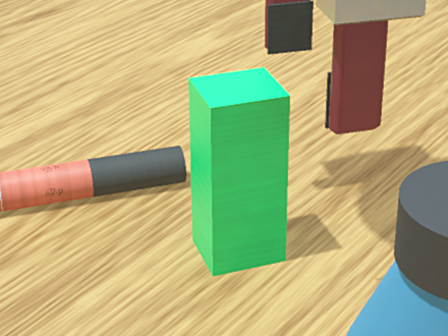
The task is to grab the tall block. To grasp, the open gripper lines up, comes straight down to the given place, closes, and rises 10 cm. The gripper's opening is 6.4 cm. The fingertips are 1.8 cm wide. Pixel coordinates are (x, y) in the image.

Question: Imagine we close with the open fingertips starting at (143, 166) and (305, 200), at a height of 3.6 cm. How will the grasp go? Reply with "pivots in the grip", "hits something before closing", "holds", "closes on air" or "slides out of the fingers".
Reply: slides out of the fingers
